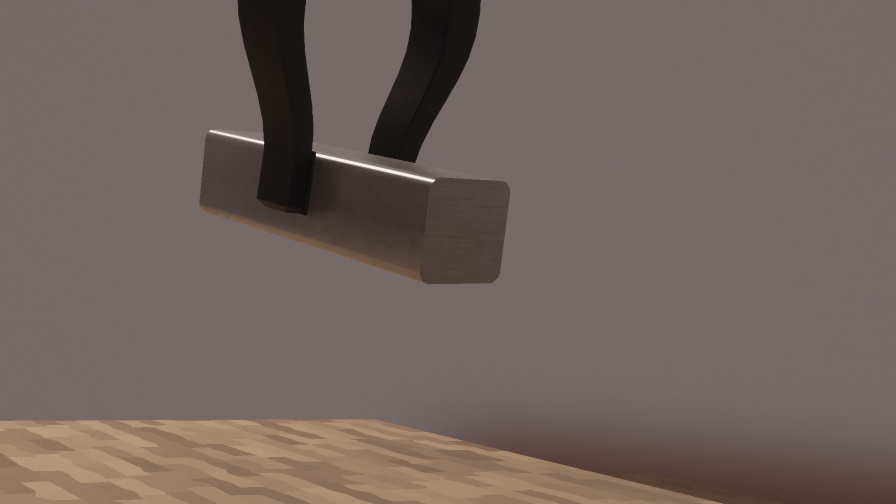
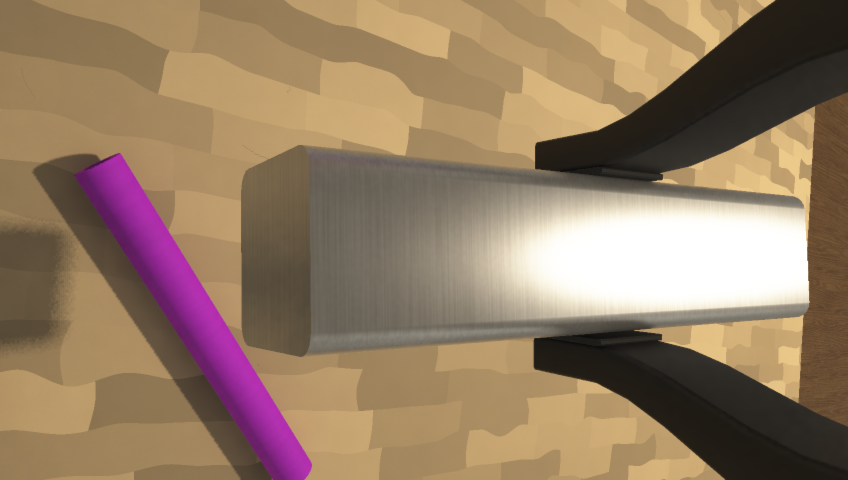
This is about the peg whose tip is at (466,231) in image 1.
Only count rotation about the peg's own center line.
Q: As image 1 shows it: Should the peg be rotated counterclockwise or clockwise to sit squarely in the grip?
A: Clockwise
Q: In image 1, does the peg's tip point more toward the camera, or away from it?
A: Toward
